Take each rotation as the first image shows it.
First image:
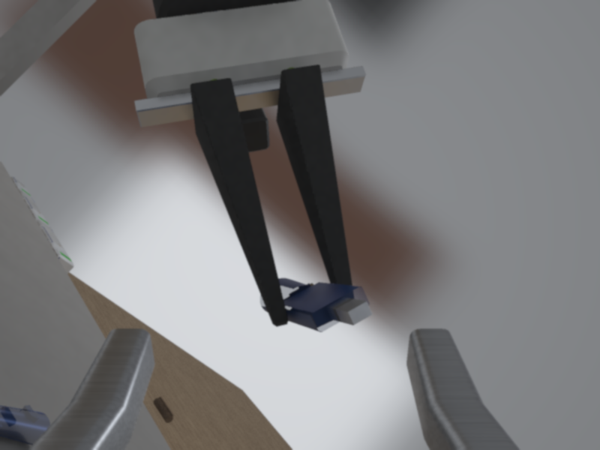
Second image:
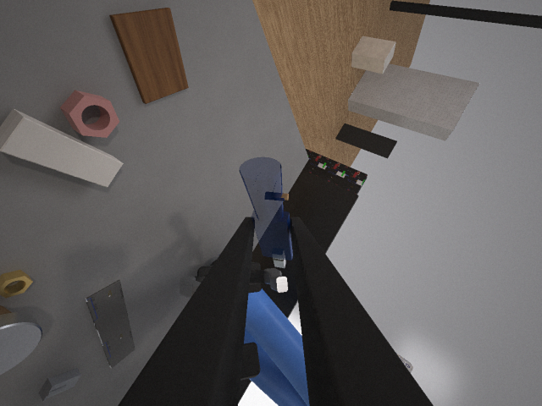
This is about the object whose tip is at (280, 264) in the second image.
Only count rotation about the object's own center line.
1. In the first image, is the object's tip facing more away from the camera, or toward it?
toward
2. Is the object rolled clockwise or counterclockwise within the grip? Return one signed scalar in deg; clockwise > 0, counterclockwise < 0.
-14
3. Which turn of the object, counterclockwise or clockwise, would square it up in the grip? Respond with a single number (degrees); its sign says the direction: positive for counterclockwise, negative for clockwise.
-14
